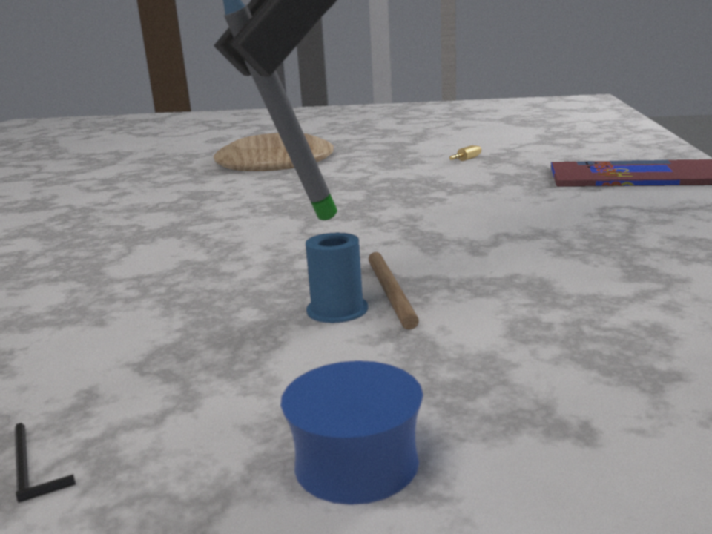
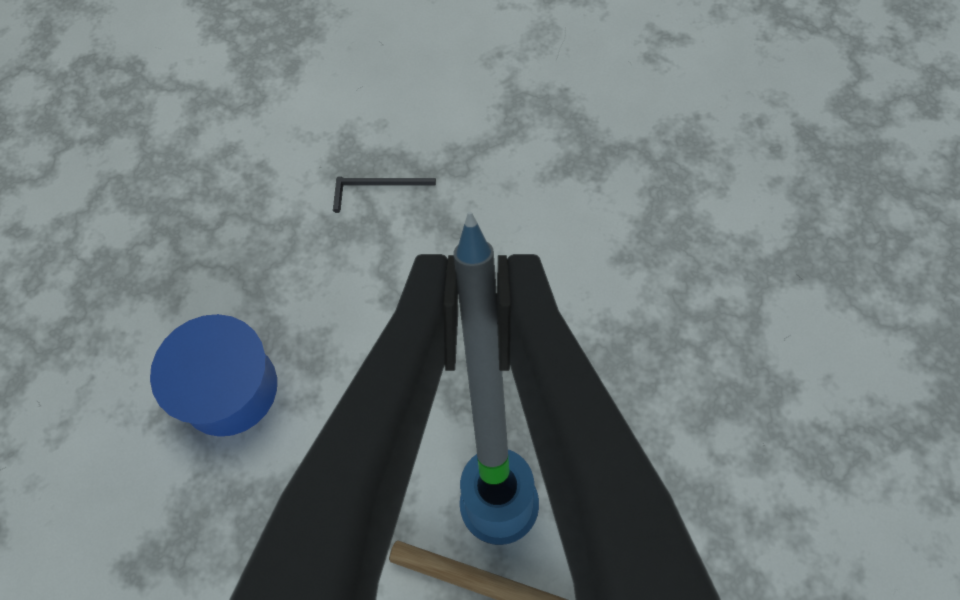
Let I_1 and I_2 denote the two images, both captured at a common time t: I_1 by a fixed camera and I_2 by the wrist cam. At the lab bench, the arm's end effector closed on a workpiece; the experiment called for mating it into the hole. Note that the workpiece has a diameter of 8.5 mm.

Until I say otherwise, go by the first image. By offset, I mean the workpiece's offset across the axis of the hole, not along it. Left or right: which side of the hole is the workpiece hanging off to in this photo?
left
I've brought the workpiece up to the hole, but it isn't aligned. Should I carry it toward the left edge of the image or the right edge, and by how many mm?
The right edge, 1 mm
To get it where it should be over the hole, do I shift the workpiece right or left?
right
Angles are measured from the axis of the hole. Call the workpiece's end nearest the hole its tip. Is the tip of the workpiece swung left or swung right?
It's swung right.
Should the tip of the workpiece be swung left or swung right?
It should be swung left.
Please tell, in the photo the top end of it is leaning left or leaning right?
left
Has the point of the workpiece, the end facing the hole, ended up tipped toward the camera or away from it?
Away from it
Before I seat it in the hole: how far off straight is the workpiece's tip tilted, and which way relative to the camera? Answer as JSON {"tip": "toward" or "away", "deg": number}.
{"tip": "away", "deg": 10}
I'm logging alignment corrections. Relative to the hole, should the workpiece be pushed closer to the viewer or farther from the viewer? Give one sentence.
It should be pushed farther from the viewer.
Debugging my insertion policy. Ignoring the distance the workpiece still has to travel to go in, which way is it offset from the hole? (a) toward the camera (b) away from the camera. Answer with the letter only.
a
